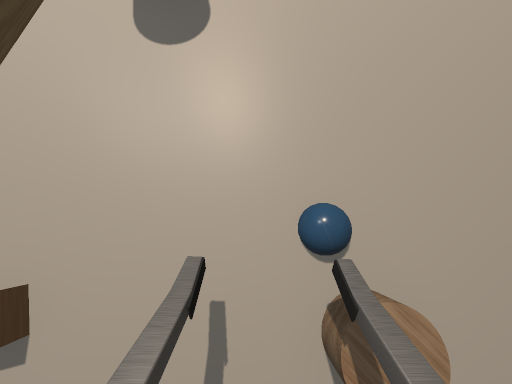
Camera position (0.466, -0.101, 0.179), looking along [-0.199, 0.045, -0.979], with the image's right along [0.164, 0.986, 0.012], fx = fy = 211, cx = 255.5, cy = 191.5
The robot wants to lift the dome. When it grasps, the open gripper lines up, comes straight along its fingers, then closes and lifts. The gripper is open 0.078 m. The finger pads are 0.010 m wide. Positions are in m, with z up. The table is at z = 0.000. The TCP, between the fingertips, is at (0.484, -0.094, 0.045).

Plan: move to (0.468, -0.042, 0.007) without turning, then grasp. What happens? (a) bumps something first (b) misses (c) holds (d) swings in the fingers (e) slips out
c

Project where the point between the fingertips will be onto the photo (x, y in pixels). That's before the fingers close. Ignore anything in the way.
(325, 226)

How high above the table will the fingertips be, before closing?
0.007 m

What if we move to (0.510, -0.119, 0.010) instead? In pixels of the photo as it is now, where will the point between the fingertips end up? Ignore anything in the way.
(238, 299)

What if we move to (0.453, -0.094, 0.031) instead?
(260, 215)
